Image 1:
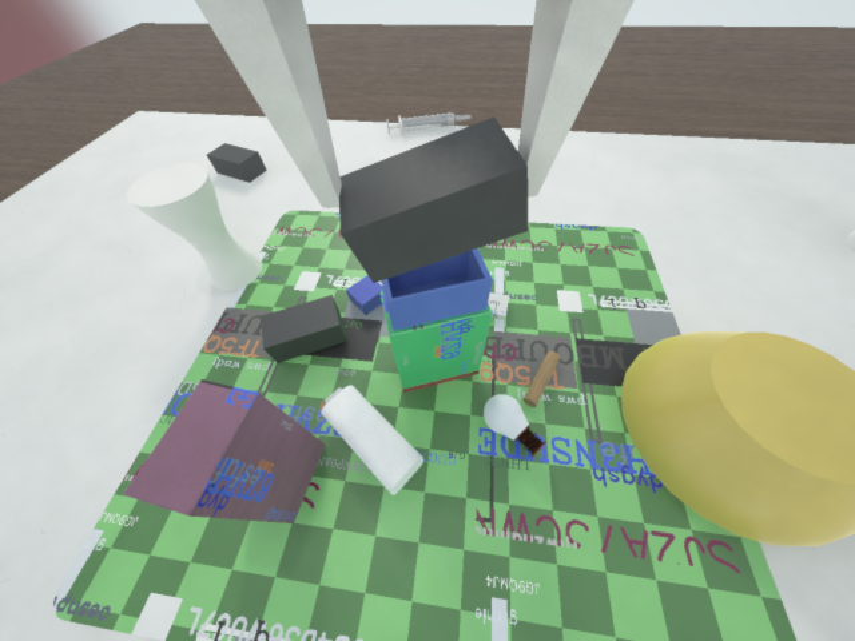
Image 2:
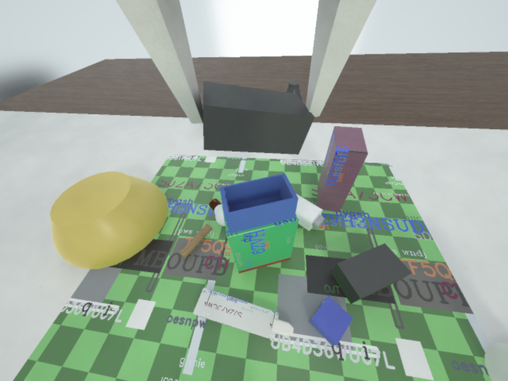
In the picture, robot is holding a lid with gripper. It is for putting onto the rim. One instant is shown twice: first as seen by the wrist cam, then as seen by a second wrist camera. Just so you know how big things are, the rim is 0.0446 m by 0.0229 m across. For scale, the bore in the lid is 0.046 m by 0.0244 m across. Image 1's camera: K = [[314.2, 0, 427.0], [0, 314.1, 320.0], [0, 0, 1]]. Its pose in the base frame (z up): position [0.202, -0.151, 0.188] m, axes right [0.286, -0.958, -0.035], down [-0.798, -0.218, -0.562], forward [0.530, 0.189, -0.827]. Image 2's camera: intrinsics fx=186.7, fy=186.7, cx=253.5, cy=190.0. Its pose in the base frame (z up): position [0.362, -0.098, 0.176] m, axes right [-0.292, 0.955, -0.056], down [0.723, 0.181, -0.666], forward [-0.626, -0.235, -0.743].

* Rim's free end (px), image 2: (257, 192)
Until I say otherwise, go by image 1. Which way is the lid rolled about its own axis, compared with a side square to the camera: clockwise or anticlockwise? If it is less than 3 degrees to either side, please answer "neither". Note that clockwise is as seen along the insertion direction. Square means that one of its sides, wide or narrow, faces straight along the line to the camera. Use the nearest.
neither
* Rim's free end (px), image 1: (433, 270)
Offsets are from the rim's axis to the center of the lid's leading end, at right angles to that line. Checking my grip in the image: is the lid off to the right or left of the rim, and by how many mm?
Right, 2.6 mm
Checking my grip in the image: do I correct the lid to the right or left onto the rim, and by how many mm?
Left, 2.6 mm
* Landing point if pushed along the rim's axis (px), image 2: (253, 179)
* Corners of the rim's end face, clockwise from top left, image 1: (377, 262), (474, 242), (492, 279), (386, 302)
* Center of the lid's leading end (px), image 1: (439, 230)
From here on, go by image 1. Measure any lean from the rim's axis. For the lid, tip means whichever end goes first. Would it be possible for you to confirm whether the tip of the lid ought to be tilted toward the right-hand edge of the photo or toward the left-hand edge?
It ought to be tilted toward the left-hand edge.
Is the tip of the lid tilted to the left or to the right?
The tip is tilted to the right.
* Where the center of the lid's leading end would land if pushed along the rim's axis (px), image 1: (440, 292)
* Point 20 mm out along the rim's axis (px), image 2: (255, 168)
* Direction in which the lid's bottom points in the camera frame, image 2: [-0.18, 0.68, 0.71]
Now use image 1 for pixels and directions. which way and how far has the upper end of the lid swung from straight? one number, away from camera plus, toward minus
-2°
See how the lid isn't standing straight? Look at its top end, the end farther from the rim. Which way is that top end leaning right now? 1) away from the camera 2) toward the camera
2
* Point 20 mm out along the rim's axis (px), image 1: (432, 233)
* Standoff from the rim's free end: 31.1 mm
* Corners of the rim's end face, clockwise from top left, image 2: (219, 187), (285, 173), (298, 198), (224, 215)
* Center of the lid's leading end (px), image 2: (249, 138)
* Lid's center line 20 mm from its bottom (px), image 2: (257, 100)
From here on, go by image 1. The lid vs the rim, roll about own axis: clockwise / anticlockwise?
Clockwise
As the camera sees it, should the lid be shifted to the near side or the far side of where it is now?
the far side
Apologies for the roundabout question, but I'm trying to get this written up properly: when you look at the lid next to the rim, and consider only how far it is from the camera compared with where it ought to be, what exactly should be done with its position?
Move it farther from the camera
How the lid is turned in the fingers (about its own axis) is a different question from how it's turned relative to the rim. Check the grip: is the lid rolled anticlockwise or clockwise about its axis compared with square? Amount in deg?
Anticlockwise, 9 degrees
